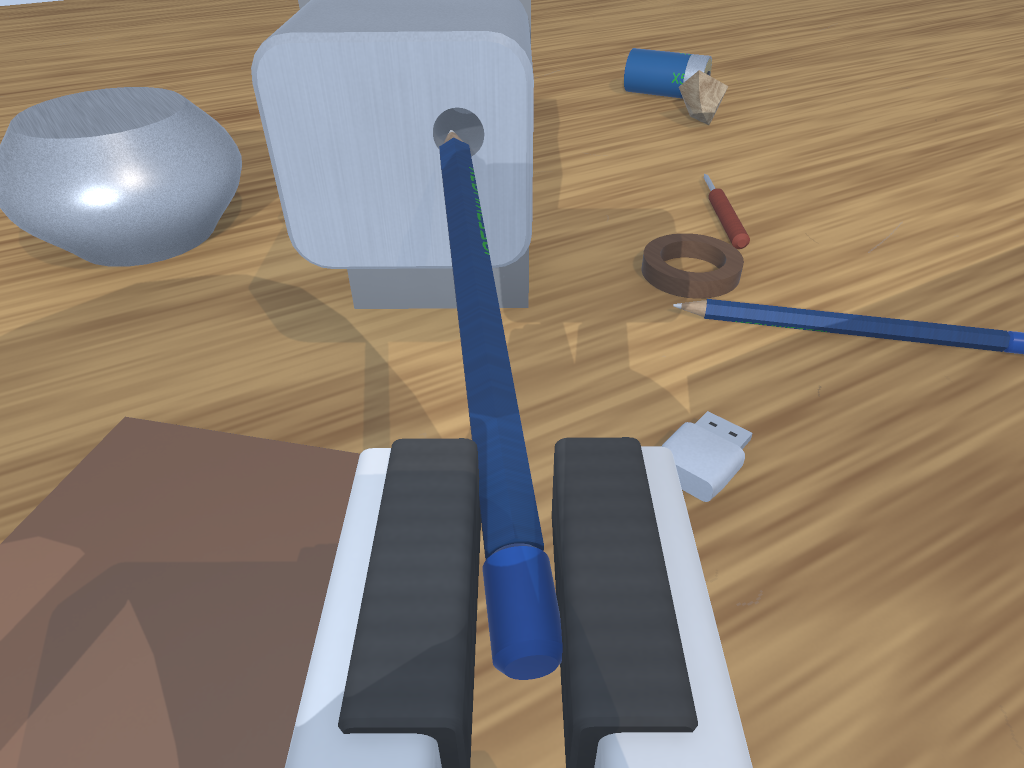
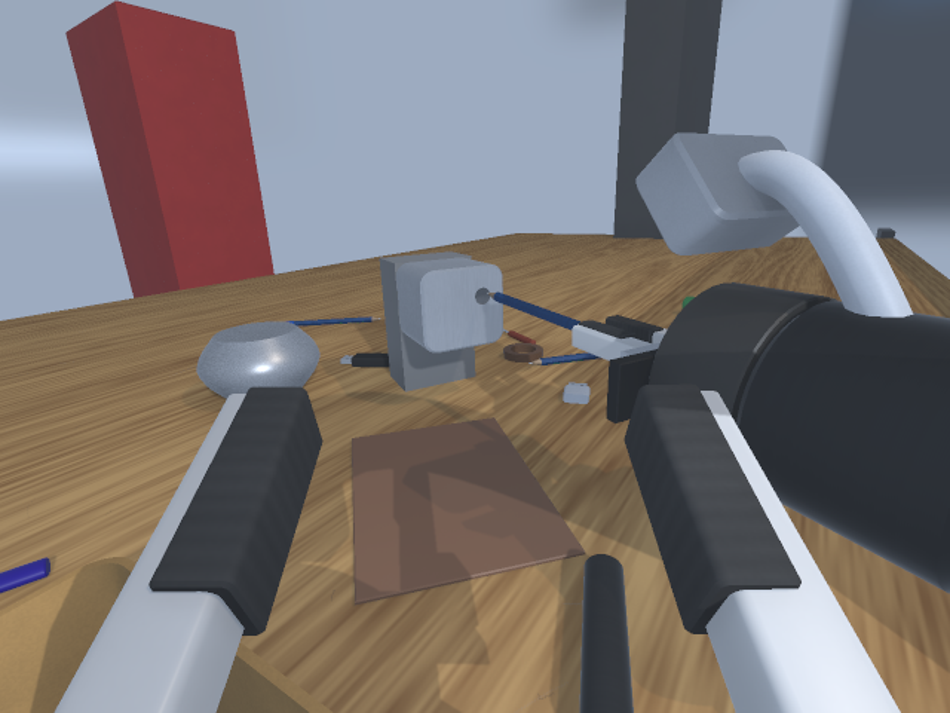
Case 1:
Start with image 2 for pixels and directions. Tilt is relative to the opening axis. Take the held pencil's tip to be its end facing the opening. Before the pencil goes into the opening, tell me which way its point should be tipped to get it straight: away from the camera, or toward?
Away
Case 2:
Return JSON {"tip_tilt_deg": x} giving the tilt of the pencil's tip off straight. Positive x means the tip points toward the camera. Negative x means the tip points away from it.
{"tip_tilt_deg": 8.3}
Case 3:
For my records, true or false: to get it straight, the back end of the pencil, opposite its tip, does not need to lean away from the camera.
True
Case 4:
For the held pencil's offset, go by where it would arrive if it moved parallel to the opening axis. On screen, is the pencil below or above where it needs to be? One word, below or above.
above
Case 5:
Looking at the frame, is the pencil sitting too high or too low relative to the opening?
Too high
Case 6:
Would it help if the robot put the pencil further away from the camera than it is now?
Yes
